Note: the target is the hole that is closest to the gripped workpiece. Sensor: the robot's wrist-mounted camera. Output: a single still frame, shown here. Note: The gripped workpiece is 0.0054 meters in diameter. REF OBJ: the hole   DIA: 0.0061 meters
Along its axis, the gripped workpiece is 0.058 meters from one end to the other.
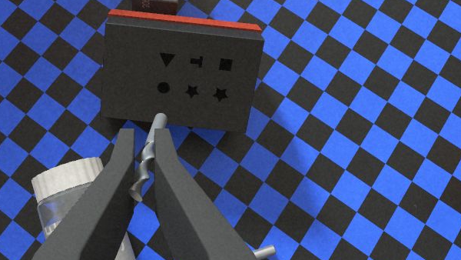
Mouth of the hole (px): [163, 88]
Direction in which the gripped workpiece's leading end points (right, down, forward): [0.17, -0.37, 0.91]
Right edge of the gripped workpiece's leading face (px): [166, 119]
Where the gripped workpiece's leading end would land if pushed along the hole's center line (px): [164, 88]
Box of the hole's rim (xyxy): [157, 82, 169, 93]
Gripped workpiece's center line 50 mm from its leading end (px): [140, 180]
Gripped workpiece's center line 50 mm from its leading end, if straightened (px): [155, 182]
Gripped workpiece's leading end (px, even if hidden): [161, 118]
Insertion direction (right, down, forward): [0.07, -0.38, 0.92]
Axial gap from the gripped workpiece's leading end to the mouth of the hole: 37.4 mm
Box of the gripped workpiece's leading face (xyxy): [156, 113, 166, 123]
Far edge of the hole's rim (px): [163, 93]

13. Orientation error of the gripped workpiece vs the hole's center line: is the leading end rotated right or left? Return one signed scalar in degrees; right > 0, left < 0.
6

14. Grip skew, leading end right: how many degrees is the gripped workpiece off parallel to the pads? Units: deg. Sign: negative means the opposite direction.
10
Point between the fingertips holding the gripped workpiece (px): [144, 153]
